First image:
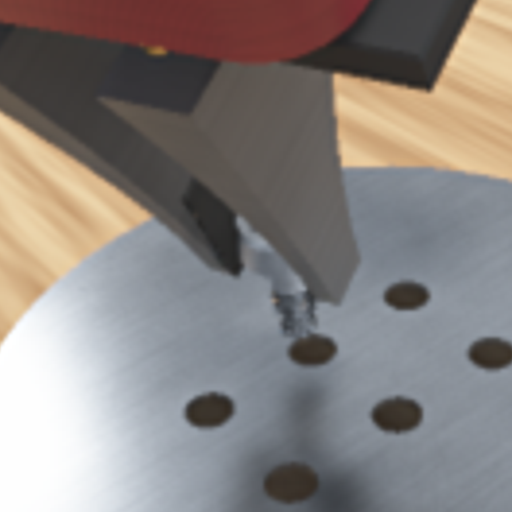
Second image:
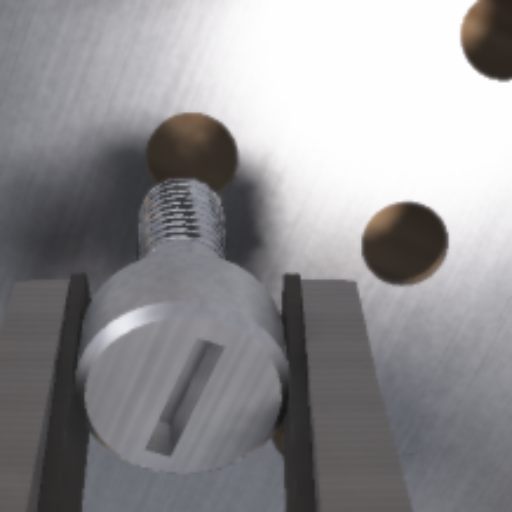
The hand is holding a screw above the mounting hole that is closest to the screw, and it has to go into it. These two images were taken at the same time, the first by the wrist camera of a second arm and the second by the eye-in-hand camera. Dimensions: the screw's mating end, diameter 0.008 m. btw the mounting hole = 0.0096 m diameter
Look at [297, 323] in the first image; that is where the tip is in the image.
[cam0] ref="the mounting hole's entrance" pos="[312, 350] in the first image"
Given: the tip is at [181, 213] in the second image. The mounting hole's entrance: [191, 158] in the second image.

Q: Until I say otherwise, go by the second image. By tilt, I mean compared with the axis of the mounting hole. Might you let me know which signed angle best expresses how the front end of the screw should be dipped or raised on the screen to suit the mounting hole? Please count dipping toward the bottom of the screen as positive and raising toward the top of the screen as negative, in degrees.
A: +10.1°

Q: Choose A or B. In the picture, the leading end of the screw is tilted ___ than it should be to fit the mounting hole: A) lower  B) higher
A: B

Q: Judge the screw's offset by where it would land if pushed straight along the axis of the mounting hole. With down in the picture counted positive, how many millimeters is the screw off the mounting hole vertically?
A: 3 mm

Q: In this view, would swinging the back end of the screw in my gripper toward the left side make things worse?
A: No

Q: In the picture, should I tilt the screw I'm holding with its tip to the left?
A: No

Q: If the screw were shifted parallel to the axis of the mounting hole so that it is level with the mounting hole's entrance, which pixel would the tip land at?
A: [185, 189]

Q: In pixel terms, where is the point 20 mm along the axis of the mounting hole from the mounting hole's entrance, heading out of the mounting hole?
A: [183, 214]

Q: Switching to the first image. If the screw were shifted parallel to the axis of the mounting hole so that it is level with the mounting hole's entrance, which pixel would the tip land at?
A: [301, 359]

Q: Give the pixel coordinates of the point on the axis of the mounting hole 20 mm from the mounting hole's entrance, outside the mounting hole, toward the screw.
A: [304, 267]

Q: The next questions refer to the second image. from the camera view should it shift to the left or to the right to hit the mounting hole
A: to the right

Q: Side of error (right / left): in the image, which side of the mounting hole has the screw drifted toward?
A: Left
